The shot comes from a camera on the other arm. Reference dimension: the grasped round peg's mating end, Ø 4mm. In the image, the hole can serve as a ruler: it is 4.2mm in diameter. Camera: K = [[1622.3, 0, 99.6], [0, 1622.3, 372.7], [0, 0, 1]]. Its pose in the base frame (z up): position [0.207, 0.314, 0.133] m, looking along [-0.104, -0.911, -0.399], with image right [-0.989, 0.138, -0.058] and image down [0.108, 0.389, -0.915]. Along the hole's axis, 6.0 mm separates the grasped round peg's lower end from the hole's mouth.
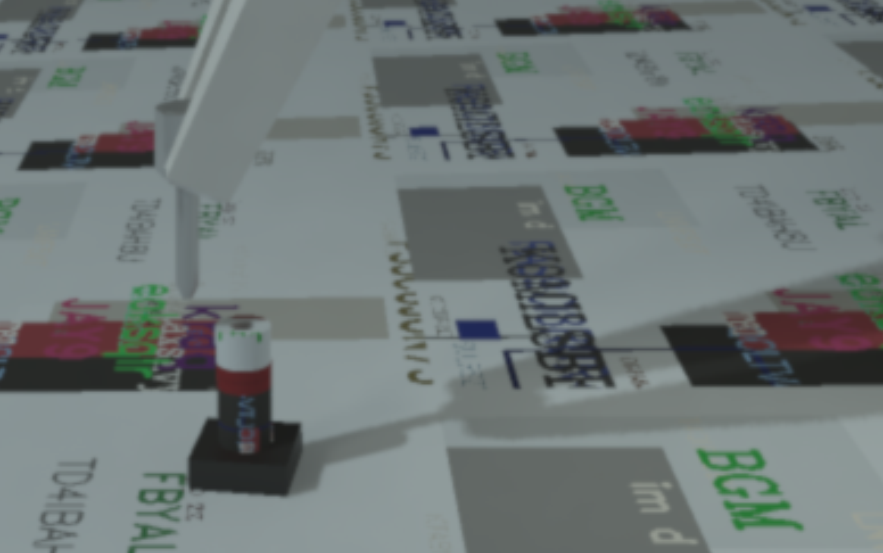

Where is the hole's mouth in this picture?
(242, 325)
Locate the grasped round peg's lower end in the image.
(187, 297)
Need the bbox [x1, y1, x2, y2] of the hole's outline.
[230, 320, 255, 329]
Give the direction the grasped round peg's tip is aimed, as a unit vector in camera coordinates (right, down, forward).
[0.02, 0.92, 0.40]
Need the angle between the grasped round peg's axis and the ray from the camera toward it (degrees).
69°
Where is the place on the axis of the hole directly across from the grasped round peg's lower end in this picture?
(242, 292)
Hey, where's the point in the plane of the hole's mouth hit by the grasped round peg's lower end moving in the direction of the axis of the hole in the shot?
(188, 330)
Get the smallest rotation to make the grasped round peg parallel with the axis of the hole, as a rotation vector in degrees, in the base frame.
[0, 2, 0]
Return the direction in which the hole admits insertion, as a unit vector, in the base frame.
[0.00, 0.00, -1.00]
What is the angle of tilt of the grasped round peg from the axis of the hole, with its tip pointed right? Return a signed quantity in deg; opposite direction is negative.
-2
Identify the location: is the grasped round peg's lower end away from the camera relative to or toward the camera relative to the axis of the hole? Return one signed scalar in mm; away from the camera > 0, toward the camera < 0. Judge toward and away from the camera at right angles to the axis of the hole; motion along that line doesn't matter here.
-1.5
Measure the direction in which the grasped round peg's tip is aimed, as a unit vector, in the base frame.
[0.04, 0.00, -1.00]
